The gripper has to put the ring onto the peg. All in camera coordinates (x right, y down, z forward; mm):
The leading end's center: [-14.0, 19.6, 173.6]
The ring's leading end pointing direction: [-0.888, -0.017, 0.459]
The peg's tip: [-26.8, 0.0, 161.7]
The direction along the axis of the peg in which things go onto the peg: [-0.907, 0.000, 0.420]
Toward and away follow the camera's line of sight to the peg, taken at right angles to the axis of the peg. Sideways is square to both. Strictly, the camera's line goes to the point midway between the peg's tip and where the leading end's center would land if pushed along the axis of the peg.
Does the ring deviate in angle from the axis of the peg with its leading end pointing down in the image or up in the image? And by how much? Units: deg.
1° up
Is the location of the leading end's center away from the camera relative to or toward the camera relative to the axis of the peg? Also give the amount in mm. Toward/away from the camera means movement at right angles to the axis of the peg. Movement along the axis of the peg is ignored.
17.5 mm away
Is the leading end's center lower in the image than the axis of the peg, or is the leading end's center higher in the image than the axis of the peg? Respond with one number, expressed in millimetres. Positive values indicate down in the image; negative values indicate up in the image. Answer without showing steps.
+18.5
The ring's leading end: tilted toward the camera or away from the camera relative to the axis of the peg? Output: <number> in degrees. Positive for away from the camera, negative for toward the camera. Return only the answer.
+2
